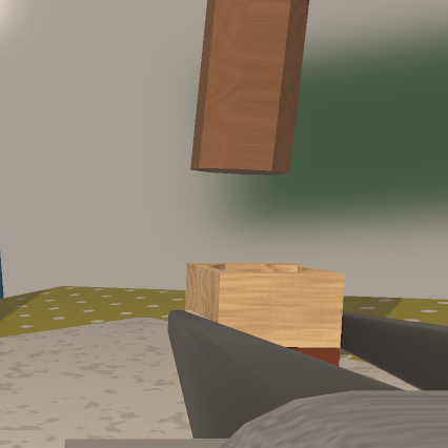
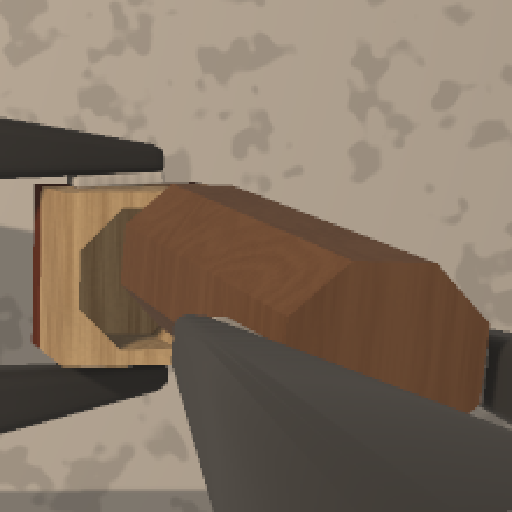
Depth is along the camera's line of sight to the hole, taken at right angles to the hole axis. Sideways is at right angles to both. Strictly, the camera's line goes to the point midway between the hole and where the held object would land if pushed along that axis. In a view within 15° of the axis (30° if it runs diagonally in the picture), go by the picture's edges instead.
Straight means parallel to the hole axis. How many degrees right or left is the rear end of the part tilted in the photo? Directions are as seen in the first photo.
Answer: 3.5° right.
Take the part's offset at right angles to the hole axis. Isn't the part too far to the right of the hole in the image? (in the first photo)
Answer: No
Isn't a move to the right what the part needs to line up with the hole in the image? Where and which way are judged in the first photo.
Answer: Yes
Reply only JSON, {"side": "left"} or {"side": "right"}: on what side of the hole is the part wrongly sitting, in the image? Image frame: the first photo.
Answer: {"side": "left"}
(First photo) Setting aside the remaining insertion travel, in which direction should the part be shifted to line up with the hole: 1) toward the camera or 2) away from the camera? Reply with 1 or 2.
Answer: 2
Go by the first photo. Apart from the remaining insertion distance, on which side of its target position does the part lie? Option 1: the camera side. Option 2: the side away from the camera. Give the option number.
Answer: 1
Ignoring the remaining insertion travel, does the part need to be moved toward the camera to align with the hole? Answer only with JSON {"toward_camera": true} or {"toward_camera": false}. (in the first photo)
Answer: {"toward_camera": false}
